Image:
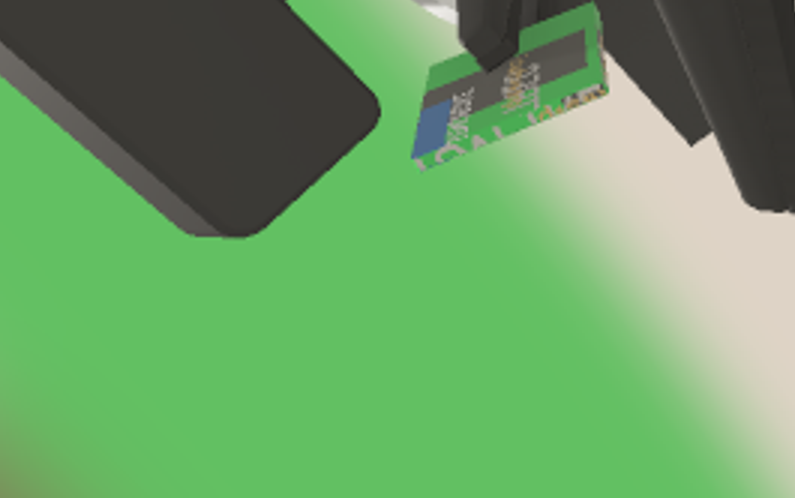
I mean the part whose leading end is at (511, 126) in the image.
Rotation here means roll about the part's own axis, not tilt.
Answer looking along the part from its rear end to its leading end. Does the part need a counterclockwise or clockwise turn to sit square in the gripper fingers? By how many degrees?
14 deg clockwise
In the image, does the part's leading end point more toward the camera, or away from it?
toward
